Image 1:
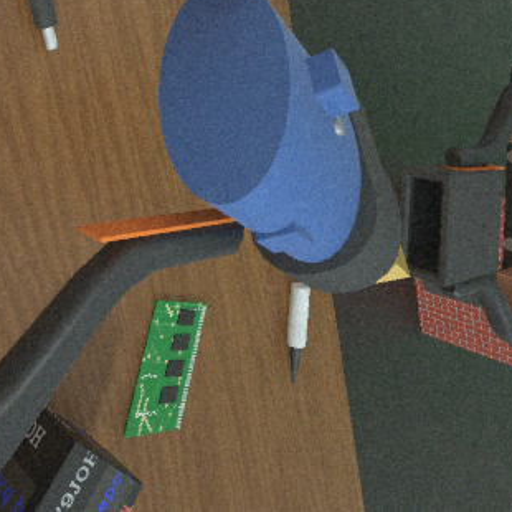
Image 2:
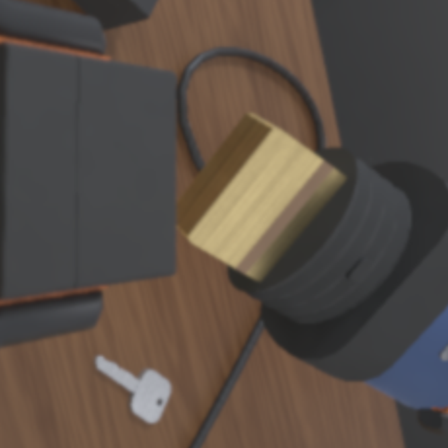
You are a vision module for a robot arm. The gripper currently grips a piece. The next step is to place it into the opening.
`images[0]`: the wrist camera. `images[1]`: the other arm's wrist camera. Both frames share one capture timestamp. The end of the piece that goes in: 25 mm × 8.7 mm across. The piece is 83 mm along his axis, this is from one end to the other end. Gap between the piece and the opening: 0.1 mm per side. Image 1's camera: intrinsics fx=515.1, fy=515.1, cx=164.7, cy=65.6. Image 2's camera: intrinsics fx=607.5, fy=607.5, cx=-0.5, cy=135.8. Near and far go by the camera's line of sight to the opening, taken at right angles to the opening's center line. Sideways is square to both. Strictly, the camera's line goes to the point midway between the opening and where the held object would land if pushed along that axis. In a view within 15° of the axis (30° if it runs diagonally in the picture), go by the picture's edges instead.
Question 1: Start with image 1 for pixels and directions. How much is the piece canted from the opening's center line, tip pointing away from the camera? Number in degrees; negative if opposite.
21.2
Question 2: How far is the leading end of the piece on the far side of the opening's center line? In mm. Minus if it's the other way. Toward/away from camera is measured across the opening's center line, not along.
0
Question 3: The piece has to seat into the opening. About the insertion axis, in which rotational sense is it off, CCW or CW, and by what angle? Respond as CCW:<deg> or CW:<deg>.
CCW:29.6
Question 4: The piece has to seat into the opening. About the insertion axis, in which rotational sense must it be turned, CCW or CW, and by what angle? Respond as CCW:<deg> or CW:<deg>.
CW:29.6
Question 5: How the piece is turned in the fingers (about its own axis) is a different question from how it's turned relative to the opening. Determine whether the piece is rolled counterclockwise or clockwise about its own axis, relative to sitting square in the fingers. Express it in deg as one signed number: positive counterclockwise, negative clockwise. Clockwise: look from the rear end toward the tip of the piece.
25.6
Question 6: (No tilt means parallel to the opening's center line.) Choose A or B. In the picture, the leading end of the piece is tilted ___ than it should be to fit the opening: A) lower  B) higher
A
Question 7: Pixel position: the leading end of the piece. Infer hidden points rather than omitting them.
(379, 231)
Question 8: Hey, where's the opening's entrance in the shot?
(422, 224)
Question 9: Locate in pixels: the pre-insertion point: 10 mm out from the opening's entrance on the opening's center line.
(403, 227)
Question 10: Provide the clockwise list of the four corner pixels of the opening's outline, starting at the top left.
(409, 176), (440, 182), (435, 274), (404, 264)
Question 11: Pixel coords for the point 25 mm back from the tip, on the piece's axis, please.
(346, 199)
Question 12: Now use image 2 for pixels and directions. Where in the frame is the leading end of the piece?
(217, 173)
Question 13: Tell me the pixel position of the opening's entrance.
(139, 172)
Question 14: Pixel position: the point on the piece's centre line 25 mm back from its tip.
(303, 230)
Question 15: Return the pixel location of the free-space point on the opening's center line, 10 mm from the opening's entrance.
(178, 172)
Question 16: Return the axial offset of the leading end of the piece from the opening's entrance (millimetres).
22
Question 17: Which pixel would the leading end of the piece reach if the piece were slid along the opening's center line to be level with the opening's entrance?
(139, 172)
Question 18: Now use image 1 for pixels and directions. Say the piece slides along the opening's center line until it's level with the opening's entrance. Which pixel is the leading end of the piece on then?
(422, 224)
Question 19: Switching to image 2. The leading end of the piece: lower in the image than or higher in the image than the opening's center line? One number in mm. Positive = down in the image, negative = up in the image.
0
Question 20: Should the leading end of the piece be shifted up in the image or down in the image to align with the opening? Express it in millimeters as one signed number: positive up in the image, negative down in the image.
0
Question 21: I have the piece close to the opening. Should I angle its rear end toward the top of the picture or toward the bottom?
Top
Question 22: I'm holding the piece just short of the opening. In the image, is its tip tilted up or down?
Up
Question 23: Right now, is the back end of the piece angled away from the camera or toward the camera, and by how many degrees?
Toward the camera, 12.2 degrees
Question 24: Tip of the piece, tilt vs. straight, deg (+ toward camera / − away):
-12.2°
